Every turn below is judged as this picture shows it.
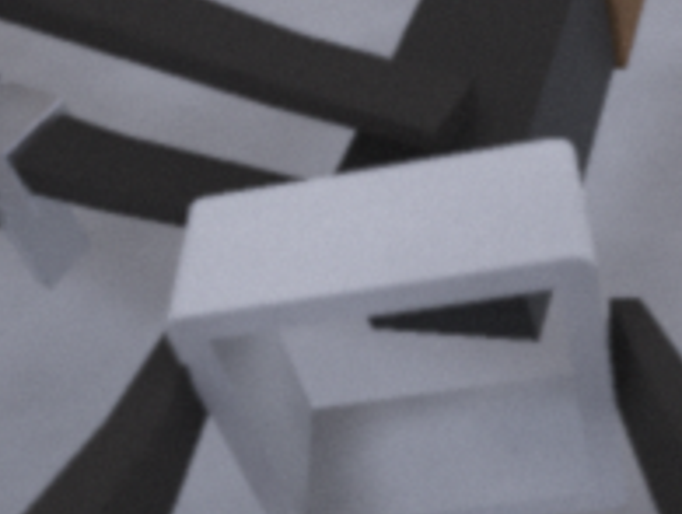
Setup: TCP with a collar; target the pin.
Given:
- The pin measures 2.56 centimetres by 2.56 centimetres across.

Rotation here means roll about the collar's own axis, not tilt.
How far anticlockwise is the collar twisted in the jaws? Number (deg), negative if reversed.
12
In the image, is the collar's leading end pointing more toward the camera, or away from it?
away
